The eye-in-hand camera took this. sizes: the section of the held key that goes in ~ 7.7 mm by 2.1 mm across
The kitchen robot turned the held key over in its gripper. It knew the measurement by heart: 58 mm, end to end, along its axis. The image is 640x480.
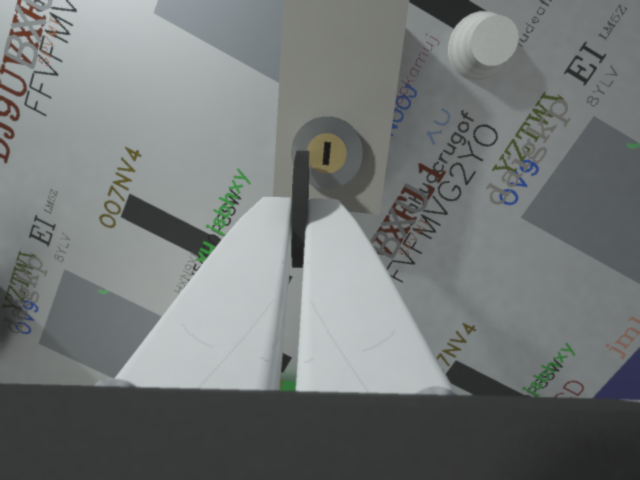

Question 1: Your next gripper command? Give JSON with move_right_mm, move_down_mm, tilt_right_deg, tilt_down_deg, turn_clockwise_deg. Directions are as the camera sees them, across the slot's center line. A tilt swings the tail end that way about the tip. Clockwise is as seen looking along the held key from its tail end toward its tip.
{"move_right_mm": 6.7, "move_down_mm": -3.7, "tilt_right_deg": -4, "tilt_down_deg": -5, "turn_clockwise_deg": 3}
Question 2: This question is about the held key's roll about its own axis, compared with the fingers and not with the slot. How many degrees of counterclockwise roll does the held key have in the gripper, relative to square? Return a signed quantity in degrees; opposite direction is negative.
0
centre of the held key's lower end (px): [306, 165]
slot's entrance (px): [326, 153]
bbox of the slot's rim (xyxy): [322, 141, 331, 165]
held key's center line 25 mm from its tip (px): [304, 185]
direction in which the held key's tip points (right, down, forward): [-0.01, -0.39, 0.92]
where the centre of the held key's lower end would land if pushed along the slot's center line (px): [307, 164]
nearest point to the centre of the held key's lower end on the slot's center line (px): [326, 154]
